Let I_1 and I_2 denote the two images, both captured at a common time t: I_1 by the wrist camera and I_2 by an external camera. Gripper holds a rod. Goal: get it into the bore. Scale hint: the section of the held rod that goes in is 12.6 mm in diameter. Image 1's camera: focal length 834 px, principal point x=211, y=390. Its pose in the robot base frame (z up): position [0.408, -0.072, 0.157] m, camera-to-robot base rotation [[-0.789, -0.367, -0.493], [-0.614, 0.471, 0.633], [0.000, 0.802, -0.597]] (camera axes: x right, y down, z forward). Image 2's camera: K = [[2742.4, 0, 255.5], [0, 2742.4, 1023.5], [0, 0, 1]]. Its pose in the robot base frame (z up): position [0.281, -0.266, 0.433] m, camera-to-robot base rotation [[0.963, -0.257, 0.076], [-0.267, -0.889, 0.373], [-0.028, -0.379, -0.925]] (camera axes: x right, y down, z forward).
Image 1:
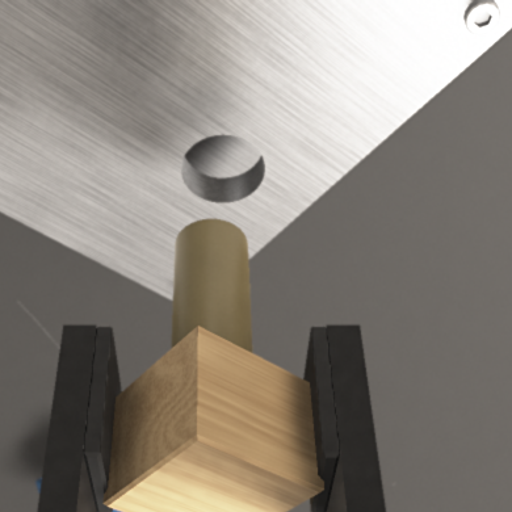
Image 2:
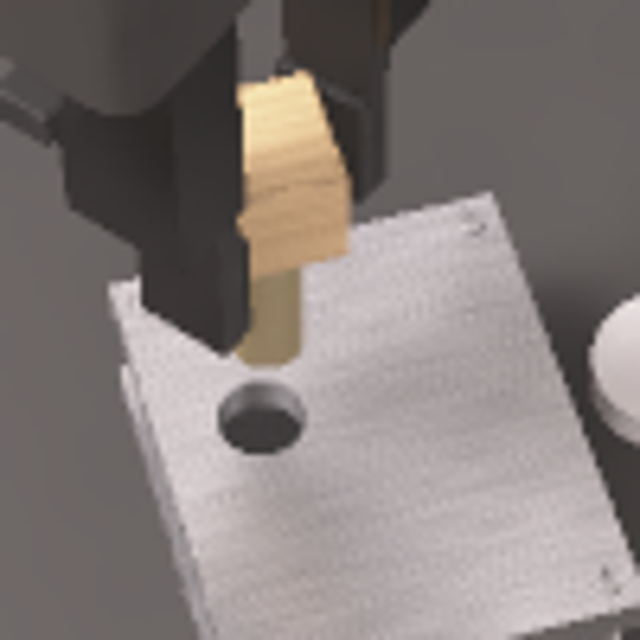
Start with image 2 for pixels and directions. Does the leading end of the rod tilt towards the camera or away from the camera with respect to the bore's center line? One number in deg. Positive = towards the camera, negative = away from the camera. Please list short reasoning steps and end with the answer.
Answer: Leading end at x=267, y=337
30 mm back along its center line: x=263, y=222
If it were straight, that would be at x=262, y=221
The difference has a component of 1.3 px towards the camera
At about 5.18 px/mm, that's 1.3 / 5.18 = 0.3 mm
Its rear end leans asin(0.3 / 30) = 1° that way, so its leading end points away from the camera
=> -1

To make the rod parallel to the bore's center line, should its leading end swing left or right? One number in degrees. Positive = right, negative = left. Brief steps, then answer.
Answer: Leading end at x=267, y=337
30 mm back along its center line: x=263, y=222
If it were straight, that would be at x=262, y=221
The difference has a component of 1.1 px right
At about 6.36 px/mm, that's 1.1 / 6.36 = 0.2 mm
Its rear end leans asin(0.2 / 30) = 0° that way
=> 0

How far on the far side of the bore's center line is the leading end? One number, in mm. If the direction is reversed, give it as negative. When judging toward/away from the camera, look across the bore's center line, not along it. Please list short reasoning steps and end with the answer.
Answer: Image 2: leading end at x=267, y=337, bore at x=261, y=417
Image 1: leading end at x=211, y=246, bore at x=223, y=170
Let g be the gap along the axis, d the offset away from image 2's camera, and s the offset to the right in image 2
s ≈ 1.5 mm
In image 2 it looks 13.0 mm out along the axis: 0.57 g + 0.82 d = 13.0
In image 1 it looks -2.2 mm across the axis (right is positive): -0.79 d - 0.61 s = -2.2
Solving: g = 20.5 mm, d = 1.6 mm
=> 1.6

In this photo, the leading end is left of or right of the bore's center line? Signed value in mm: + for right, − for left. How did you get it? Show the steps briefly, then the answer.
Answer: Leading end at x=267, y=337, bore at x=261, y=417
Gap along the axis ≈ 20.6 mm
Pushed straight in, it lands at x=269, y=410
Its miss has a component of 8.8 px right
Scale that way ≈ 5.74 px/mm
Offset = 8.8 / 5.74 = 1.5 mm
=> 1.5
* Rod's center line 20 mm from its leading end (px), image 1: x=211, y=335
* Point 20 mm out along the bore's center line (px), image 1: x=224, y=245
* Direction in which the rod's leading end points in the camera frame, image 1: [0.00, -0.80, 0.60]
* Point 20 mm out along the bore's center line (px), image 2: x=258, y=348
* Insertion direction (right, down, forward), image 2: [0.03, 0.38, 0.92]
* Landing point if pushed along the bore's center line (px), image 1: x=211, y=169
